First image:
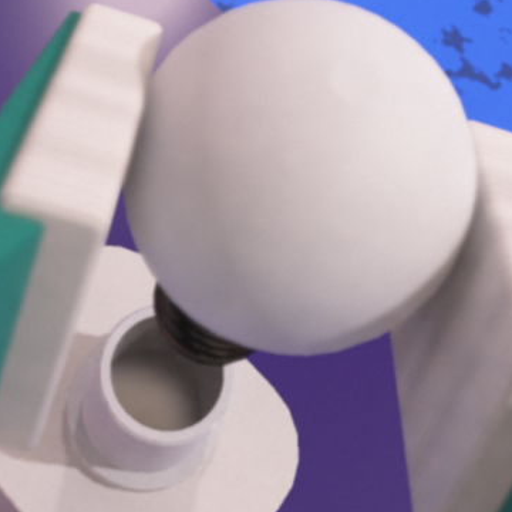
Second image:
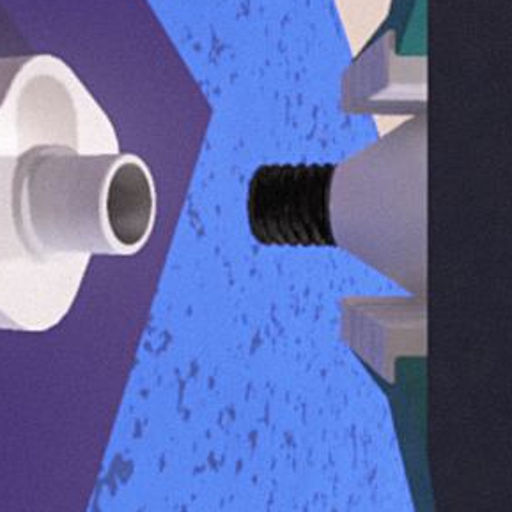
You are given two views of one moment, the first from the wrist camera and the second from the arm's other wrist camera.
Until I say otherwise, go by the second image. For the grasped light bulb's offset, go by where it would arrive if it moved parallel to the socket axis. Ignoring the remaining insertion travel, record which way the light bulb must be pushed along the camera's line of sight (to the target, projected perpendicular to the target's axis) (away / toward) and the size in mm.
Away, 0.8 mm
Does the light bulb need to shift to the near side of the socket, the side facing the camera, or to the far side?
far
